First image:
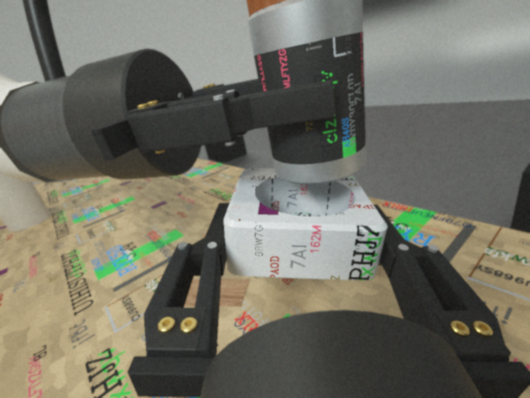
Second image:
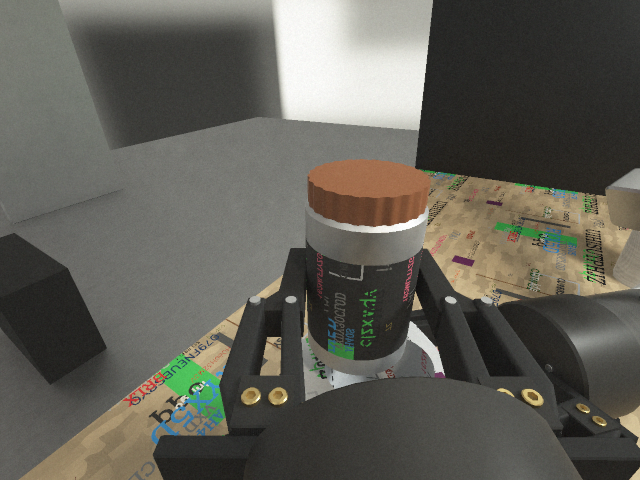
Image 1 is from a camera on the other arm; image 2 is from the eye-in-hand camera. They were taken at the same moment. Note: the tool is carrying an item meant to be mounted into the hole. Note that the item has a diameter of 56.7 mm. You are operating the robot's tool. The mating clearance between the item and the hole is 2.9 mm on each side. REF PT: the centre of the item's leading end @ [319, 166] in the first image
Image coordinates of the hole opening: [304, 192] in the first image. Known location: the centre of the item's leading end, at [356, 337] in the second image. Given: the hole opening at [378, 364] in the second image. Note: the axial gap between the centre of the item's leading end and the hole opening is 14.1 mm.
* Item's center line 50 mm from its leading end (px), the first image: [310, 83]
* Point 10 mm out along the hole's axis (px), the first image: [305, 177]
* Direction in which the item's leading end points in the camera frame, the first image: [0.19, 0.88, 0.44]
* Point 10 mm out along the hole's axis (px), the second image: [377, 349]
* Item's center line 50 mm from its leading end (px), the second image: [361, 266]
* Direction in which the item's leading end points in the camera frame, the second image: [0.00, 0.87, 0.48]
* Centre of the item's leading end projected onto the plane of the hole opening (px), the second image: [356, 357]
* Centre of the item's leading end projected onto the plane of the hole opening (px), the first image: [317, 186]
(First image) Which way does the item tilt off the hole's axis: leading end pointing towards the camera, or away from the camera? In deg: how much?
Away, 3°
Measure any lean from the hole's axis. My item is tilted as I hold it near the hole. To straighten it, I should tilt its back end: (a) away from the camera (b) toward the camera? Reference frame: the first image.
a
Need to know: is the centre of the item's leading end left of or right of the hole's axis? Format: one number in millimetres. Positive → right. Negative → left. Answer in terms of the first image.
+7.9
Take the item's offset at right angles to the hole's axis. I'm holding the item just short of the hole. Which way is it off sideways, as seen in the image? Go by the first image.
Right.
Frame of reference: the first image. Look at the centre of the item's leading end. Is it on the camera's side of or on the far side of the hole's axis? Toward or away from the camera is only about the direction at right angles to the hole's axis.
Far side
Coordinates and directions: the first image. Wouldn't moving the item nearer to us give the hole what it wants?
Yes
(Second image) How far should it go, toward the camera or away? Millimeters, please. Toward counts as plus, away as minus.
+5.8 mm
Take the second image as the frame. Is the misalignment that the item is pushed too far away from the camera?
Yes
